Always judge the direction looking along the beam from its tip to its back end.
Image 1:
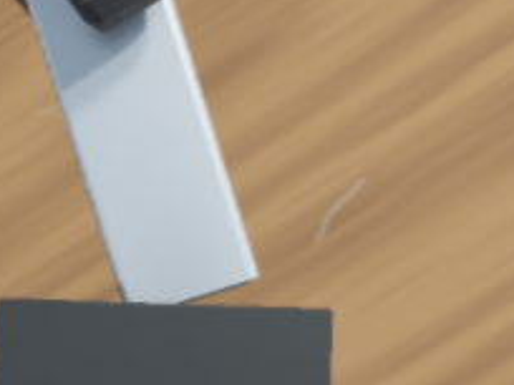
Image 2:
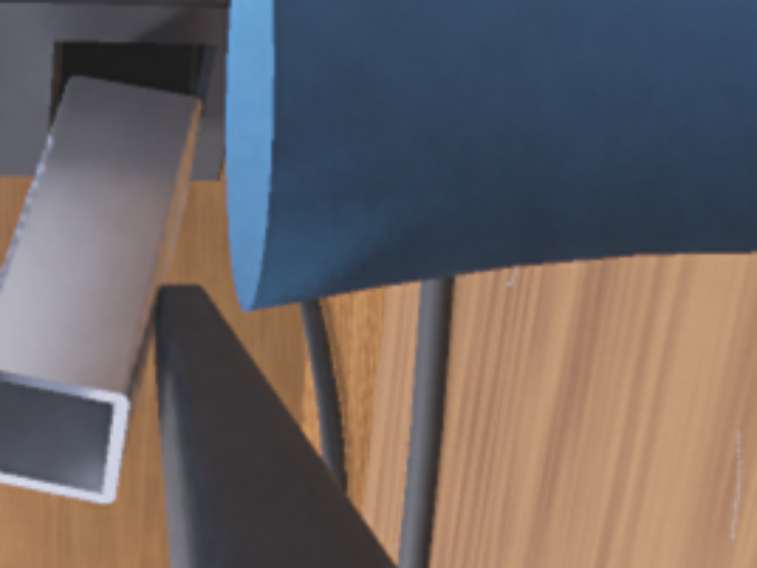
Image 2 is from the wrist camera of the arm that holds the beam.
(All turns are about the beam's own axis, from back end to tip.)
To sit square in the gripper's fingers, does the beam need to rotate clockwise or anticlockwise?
clockwise

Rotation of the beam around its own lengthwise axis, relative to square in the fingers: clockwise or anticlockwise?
anticlockwise

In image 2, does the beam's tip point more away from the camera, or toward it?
away
